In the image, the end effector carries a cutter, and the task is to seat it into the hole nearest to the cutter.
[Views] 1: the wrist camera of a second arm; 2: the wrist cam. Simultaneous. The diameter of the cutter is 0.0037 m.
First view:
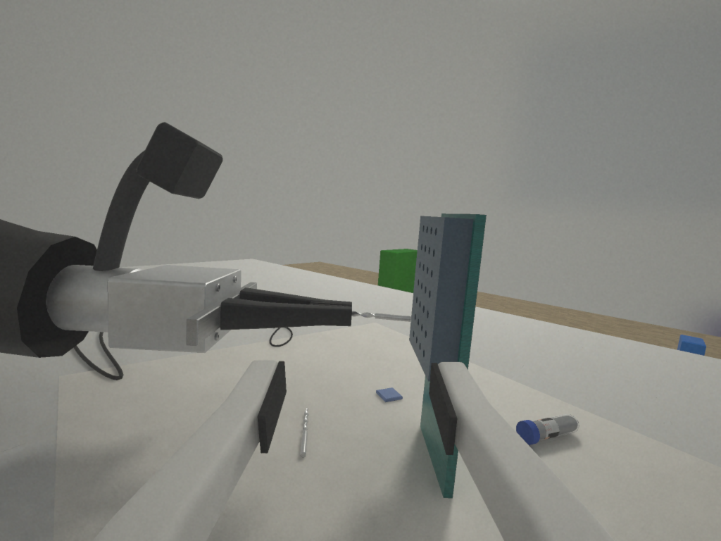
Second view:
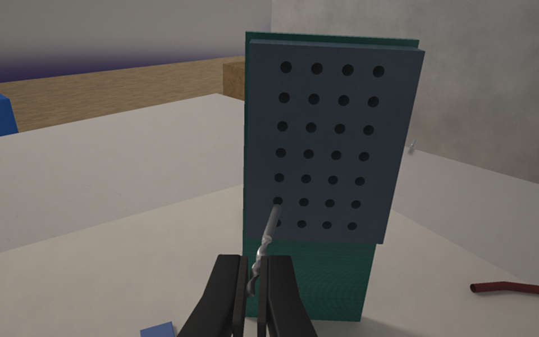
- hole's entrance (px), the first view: [415, 317]
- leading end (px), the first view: [410, 319]
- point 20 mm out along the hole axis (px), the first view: [384, 315]
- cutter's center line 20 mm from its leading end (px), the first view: [380, 316]
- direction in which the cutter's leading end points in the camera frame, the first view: [0.99, 0.08, -0.14]
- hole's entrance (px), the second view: [277, 201]
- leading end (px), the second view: [277, 207]
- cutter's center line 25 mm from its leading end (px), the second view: [266, 242]
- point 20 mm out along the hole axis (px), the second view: [278, 227]
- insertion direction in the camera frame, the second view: [0.01, -0.43, 0.90]
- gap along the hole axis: 2.8 mm
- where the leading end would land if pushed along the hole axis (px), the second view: [277, 204]
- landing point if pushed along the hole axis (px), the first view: [414, 319]
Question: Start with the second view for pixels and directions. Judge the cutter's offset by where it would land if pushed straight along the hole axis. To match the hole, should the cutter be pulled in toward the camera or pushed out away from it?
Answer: Pulled in
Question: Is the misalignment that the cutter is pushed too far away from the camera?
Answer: Yes
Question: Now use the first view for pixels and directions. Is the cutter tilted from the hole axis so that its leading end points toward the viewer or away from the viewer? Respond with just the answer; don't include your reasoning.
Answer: toward
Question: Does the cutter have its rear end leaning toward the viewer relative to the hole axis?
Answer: no
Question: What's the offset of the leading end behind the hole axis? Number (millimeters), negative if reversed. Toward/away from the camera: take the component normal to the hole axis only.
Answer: 0.5
